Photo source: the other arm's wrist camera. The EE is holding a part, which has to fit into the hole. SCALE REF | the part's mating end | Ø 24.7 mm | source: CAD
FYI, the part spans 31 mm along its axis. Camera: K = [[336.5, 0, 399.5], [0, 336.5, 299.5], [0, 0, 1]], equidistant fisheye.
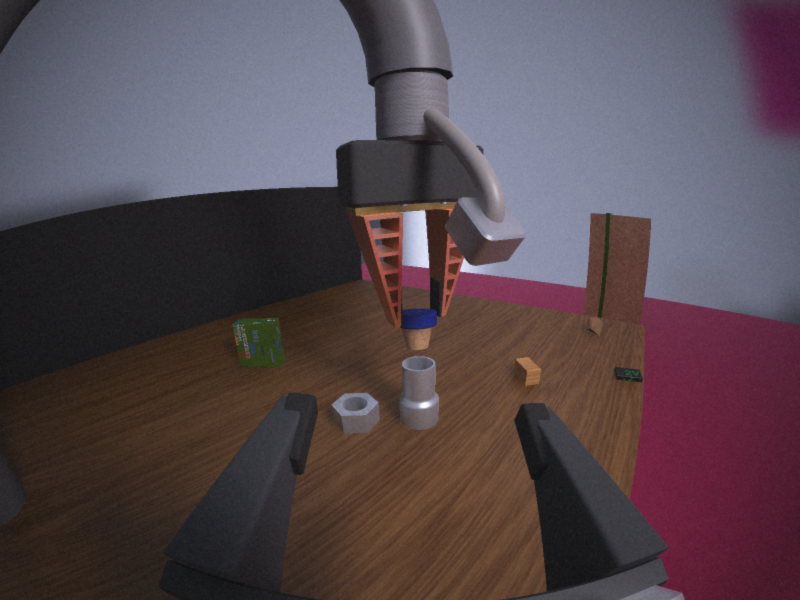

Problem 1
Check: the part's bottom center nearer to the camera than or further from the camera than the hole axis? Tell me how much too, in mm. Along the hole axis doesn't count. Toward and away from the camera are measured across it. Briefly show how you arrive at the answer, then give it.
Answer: Bottom at [417, 346], hole at [418, 363]
Gap along the axis ≈ 16.9 mm
Pushed straight in, it lands at [417, 364]
Its miss has a component of 0.9 px nearer to the camera
Scale that way ≈ 0.51 px/mm
Offset = 0.9 / 0.51 = 1.8 mm
Answer: nearer, 1.8 mm
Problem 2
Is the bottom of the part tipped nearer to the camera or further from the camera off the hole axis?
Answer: nearer
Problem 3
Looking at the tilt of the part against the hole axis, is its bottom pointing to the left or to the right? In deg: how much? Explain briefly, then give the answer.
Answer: Bottom at [417, 346]
30 mm back along its center line: [416, 312]
If it were straight, that would be at [416, 313]
The difference has a component of 0.4 px to the left
At about 1.2 px/mm, that's 0.4 / 1.2 = 0.3 mm
Its upper end leans asin(0.3 / 30) = 1° that way, so its bottom points to the right
Answer: right, 1°
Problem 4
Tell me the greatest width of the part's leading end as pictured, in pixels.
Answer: 22 px
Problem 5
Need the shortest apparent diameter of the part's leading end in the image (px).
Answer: 6 px
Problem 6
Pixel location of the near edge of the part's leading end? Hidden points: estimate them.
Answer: [417, 349]
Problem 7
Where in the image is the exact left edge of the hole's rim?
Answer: [404, 363]
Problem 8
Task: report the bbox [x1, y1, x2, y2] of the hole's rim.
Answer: [404, 357, 433, 370]
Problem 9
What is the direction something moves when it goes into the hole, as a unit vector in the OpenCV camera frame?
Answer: [0.04, 0.96, 0.27]
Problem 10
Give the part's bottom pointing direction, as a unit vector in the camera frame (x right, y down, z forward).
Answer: [0.04, 0.99, 0.14]
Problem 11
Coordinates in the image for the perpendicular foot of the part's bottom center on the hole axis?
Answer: [418, 345]
